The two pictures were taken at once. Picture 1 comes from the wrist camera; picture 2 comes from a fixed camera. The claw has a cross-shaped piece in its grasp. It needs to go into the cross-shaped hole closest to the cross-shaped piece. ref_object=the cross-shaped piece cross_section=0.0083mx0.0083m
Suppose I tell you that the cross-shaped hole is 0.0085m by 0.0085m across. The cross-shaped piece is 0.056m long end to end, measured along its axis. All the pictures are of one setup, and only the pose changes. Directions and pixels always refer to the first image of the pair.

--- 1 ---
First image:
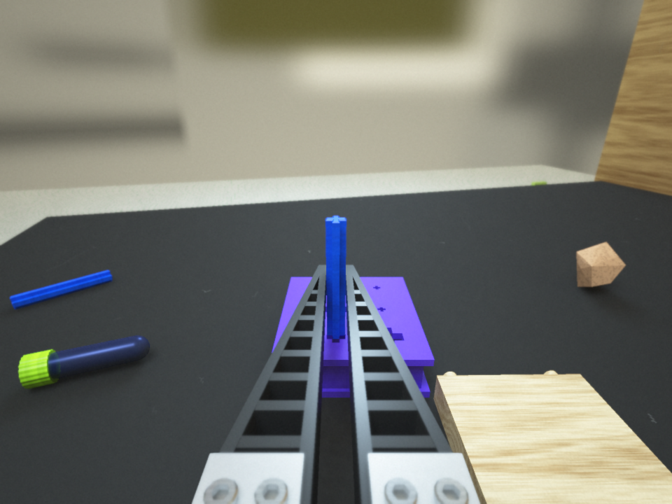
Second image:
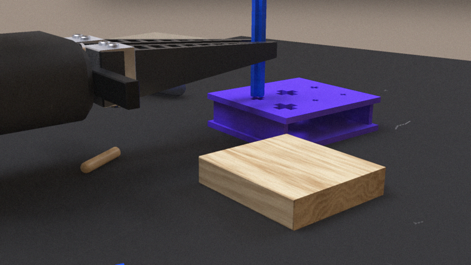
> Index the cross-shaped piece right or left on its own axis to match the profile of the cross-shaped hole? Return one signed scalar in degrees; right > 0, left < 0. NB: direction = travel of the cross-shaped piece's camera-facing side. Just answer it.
0

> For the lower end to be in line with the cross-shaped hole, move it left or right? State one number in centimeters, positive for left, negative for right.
0.0

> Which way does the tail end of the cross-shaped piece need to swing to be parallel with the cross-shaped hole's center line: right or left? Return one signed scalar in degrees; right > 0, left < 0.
0

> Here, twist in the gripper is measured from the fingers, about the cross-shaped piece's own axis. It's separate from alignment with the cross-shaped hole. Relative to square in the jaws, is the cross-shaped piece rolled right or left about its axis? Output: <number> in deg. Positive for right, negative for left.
0

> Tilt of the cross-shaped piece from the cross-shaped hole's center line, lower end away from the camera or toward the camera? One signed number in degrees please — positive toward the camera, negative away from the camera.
0

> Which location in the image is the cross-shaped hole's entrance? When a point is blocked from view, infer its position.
[336, 336]

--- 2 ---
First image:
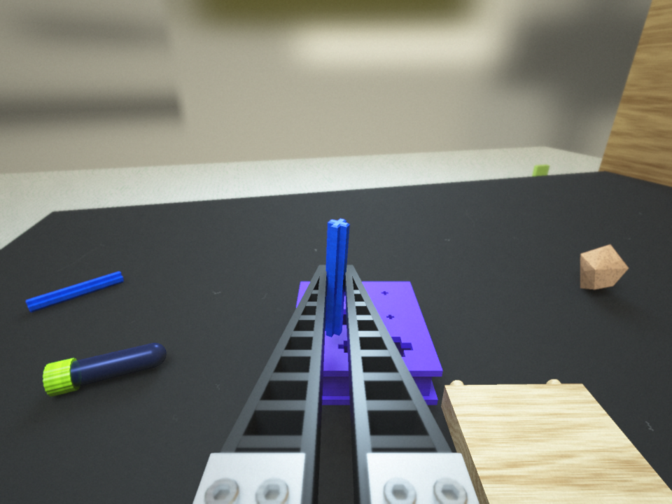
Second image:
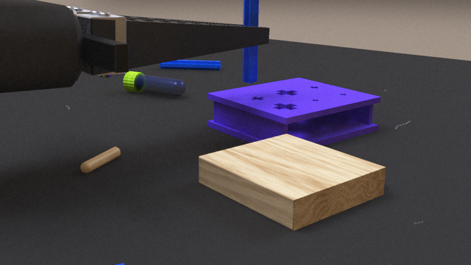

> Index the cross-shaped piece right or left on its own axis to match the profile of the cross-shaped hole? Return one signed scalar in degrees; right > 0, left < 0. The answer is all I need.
+25

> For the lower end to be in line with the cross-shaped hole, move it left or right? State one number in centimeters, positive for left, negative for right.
-0.7

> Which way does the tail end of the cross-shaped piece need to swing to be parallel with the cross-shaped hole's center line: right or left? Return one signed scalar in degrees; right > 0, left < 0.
-3

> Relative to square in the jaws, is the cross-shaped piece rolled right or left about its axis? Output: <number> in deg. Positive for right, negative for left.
-25

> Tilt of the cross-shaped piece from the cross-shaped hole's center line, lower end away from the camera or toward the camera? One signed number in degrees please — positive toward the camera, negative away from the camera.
-2

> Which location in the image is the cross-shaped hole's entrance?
[347, 346]

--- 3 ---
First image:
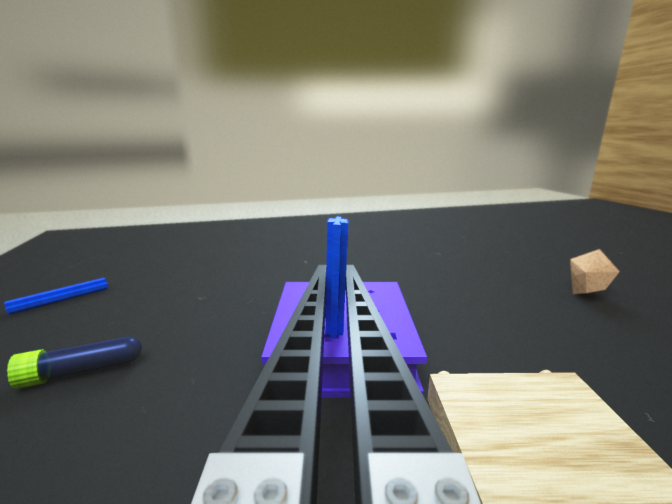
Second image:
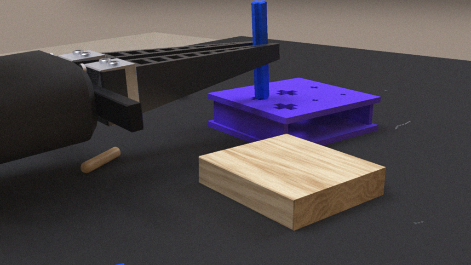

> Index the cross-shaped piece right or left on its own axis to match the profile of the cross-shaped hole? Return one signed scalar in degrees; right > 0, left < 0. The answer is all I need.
+6

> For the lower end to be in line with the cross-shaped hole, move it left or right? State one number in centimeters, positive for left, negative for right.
+0.3

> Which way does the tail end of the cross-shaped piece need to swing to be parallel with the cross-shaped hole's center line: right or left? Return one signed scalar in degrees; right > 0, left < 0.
-2

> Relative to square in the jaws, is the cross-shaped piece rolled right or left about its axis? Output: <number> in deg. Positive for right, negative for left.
-6

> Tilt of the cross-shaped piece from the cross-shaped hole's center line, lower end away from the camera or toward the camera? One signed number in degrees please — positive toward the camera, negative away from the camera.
-5

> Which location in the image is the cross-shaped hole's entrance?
[328, 336]

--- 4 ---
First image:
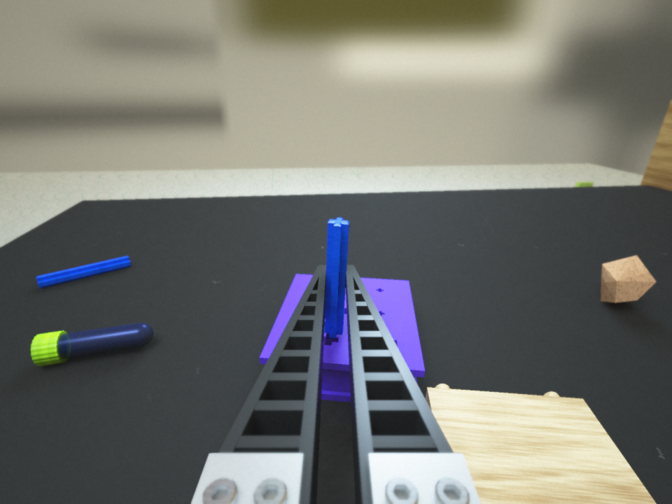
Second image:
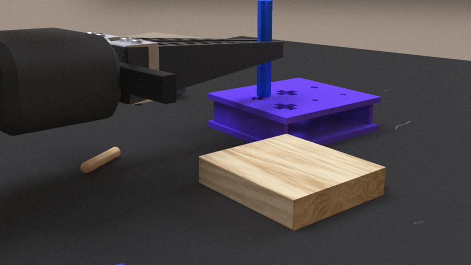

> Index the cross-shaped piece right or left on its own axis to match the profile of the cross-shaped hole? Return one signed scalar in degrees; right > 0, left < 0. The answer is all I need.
+2

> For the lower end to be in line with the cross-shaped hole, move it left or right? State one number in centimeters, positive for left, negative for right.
+0.2

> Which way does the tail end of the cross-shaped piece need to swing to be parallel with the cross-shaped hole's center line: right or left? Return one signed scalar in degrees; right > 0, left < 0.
-1

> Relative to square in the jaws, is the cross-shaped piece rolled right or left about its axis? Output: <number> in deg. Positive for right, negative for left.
-8

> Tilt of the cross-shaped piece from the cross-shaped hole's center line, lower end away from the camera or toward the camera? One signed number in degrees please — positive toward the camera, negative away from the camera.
-2

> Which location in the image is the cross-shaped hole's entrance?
[328, 338]
